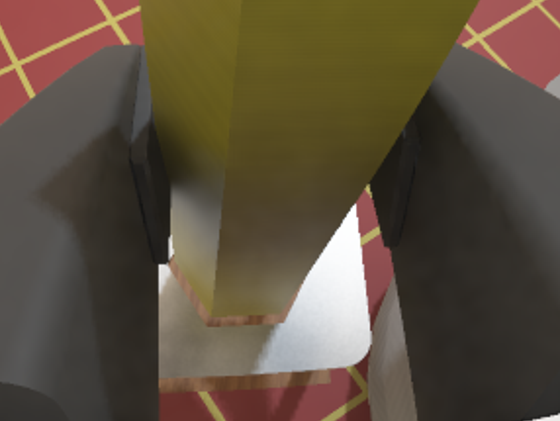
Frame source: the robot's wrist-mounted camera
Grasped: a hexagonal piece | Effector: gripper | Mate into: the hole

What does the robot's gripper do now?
It's lined up and straight, so guide it straight in.
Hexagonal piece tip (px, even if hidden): (241, 260)
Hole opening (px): (241, 261)
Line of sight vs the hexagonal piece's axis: 15°
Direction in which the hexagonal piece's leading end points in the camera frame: [-0.03, 0.49, 0.87]
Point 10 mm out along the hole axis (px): (244, 248)
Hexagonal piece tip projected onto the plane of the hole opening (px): (241, 261)
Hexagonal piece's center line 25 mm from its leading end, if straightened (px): (250, 221)
